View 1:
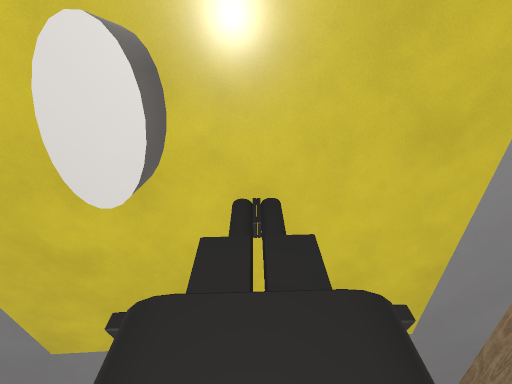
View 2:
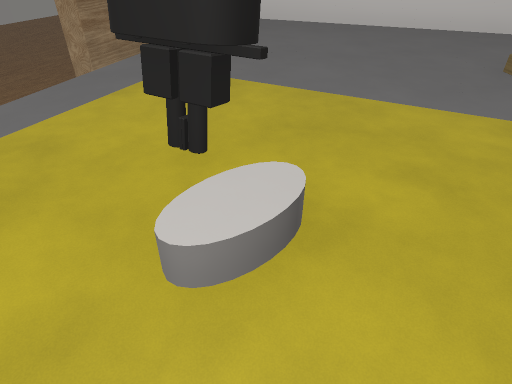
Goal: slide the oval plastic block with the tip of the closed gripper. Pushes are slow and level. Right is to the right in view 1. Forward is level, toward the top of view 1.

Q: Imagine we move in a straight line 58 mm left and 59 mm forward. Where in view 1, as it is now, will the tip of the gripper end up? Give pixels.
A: (136, 102)

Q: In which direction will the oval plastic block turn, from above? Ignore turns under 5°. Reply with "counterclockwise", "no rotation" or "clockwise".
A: counterclockwise
